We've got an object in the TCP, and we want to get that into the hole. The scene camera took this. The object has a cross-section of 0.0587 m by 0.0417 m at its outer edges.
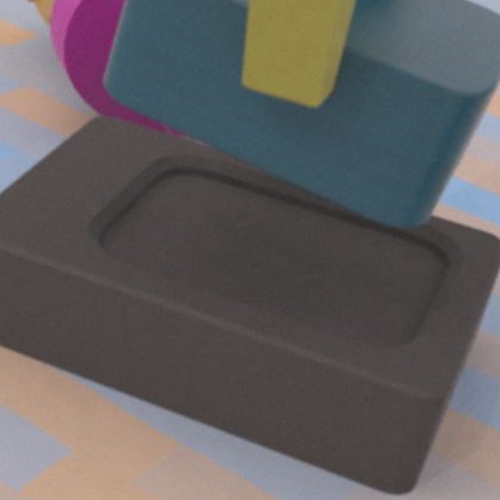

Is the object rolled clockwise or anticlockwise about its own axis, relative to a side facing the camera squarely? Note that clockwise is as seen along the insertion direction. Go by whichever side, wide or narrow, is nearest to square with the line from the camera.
Clockwise
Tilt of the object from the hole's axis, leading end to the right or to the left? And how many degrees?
8° left
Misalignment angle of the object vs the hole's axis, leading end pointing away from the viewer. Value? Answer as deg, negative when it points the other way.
1
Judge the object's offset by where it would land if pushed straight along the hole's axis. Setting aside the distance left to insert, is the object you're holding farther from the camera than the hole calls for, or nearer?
Nearer
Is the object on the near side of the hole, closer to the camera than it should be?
Yes
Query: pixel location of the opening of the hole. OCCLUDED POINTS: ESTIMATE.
(278, 240)
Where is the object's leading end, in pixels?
(286, 119)
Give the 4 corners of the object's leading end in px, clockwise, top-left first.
(90, 91), (182, 22), (466, 146), (414, 239)
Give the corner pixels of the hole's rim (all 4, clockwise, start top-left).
(82, 240), (174, 150), (462, 240), (407, 353)
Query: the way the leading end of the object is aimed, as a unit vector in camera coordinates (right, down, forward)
[-0.23, 0.76, 0.61]
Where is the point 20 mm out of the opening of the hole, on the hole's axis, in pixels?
(299, 145)
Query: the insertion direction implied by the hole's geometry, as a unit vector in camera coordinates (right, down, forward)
[-0.10, 0.81, 0.58]
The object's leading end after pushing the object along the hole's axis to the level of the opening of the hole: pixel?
(258, 249)
